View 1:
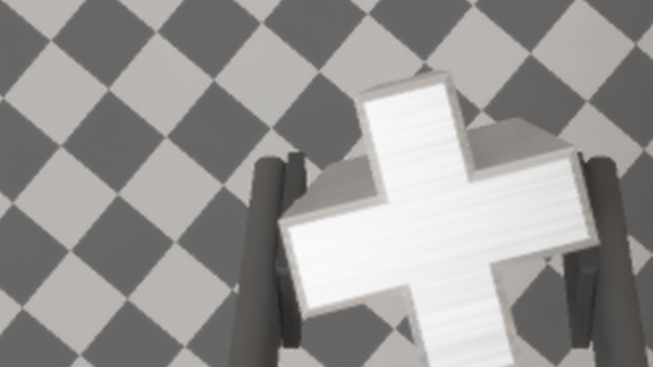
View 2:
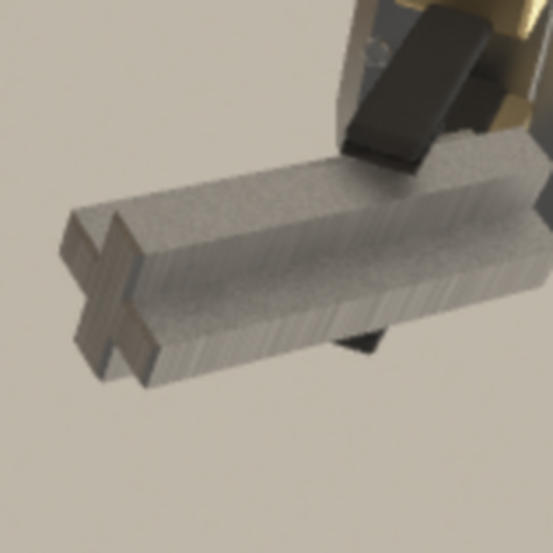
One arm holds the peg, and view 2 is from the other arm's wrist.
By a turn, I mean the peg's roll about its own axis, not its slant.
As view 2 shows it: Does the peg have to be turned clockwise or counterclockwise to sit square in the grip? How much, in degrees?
counterclockwise, 14°

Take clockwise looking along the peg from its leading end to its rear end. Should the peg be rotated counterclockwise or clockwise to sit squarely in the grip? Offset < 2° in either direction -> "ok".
counterclockwise

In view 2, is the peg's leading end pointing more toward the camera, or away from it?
toward

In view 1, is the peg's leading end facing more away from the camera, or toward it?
away

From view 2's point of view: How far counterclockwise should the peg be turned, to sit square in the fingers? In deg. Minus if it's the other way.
+14
